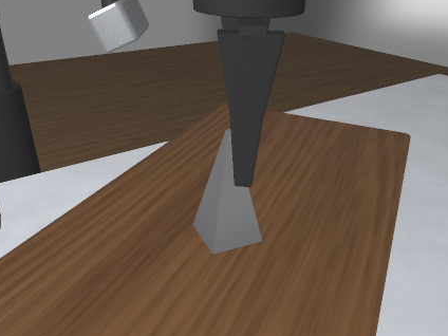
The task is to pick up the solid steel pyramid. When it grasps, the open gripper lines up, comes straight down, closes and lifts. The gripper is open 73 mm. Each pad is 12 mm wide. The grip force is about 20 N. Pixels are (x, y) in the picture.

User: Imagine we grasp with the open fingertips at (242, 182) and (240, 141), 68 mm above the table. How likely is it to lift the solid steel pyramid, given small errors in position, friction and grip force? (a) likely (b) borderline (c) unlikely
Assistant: b
